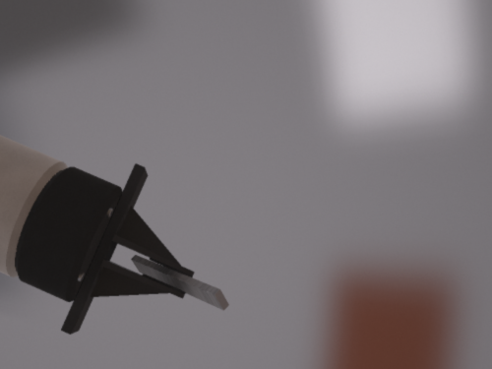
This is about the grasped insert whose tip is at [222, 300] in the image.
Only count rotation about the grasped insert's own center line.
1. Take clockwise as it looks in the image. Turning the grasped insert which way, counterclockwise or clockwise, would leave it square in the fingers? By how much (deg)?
28° counterclockwise
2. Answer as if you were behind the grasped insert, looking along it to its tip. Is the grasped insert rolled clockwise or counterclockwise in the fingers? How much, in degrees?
28° counterclockwise
